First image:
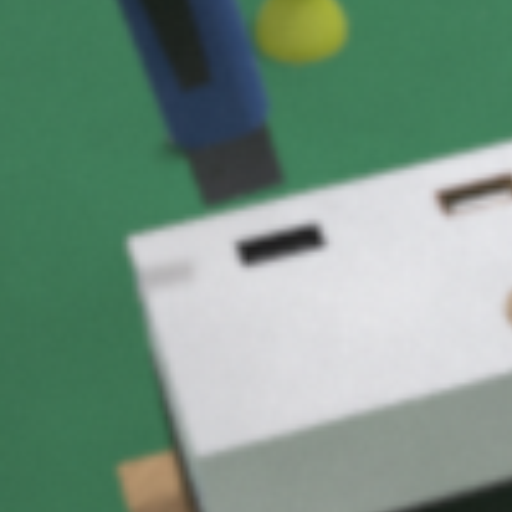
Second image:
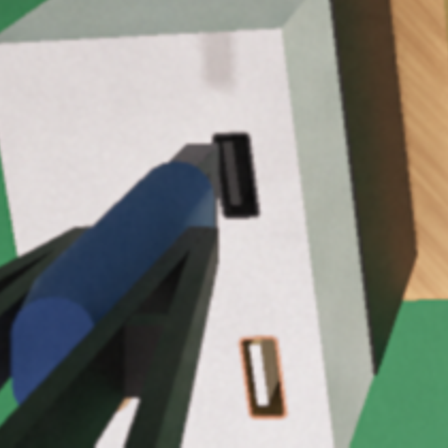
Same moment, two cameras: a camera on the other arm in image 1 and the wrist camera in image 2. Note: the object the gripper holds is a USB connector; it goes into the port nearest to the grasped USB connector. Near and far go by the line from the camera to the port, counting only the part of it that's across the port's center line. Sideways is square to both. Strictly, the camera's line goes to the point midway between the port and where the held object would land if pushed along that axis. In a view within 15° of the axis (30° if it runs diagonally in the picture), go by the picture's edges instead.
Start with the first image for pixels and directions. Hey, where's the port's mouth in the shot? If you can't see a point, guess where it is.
(280, 244)
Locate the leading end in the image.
(243, 187)
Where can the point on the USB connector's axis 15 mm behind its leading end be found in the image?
(214, 104)
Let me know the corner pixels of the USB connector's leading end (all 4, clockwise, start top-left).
(200, 190), (281, 165), (286, 184), (205, 210)
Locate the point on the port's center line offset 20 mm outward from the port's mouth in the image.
(269, 142)
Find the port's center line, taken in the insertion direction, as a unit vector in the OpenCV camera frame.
[0.03, 0.62, 0.79]
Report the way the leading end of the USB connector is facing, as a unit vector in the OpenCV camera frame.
[0.21, 0.64, 0.74]
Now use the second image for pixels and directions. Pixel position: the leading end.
(202, 187)
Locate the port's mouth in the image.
(236, 175)
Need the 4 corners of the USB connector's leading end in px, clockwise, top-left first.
(185, 142), (219, 142), (219, 233), (185, 232)
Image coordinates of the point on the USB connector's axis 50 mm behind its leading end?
(62, 350)
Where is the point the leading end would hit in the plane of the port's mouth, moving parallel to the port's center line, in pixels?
(232, 146)
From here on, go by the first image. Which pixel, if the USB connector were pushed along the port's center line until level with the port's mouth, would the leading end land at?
(251, 251)
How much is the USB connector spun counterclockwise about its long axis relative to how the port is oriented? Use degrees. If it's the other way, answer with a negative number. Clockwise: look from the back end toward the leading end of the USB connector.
-5
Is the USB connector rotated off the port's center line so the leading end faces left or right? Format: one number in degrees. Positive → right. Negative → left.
10
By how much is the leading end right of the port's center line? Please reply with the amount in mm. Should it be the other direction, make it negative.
-4.4
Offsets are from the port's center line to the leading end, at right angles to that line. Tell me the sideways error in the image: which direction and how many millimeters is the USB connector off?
Left, 4.4 mm
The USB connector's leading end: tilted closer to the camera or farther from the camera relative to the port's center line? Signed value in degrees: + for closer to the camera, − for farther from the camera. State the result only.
4
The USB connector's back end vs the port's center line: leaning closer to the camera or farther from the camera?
Farther
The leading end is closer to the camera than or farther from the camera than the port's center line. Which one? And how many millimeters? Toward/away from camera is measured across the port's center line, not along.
Closer, 0.7 mm
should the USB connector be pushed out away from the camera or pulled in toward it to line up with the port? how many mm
pushed out away from the camera, 0.7 mm
